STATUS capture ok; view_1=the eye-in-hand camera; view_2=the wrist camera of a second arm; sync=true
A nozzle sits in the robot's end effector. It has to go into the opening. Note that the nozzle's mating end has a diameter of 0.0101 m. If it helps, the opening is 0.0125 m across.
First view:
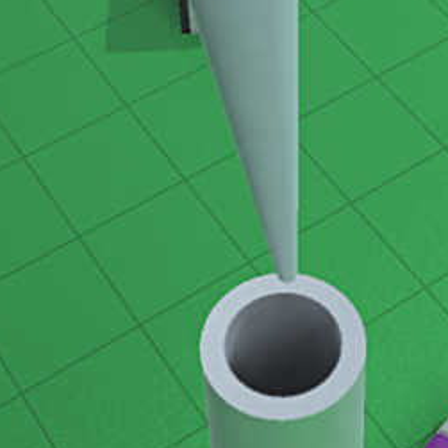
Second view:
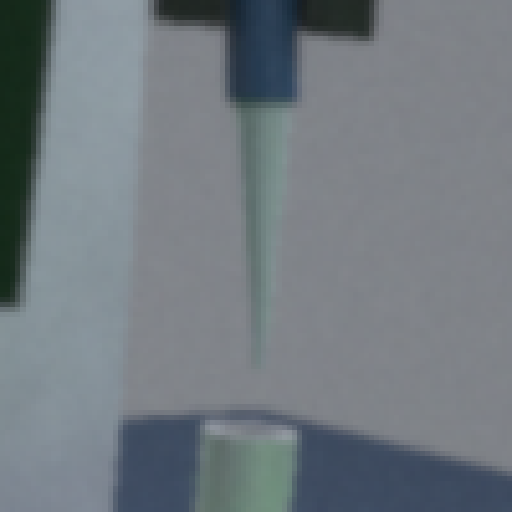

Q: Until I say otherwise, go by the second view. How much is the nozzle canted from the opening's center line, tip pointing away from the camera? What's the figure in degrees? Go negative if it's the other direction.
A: 2
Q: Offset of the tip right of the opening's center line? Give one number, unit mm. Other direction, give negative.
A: 0.6
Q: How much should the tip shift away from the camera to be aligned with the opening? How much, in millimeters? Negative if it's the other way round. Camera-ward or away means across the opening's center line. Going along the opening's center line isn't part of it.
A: -0.7
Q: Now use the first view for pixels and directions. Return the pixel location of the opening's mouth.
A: [283, 343]
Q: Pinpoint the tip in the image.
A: [287, 274]
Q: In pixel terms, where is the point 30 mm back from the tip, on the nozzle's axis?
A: [257, 80]
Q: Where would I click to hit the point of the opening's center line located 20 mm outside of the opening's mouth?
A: [278, 228]
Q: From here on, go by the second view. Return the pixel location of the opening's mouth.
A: [250, 430]
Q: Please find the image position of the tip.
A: [259, 367]
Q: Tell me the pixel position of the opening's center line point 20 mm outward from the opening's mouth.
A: [260, 321]
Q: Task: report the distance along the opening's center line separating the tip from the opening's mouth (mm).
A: 11.5 mm
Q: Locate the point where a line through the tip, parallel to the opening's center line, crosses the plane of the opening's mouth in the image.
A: [253, 429]
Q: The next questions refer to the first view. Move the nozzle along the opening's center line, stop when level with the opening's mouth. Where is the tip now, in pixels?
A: [289, 338]
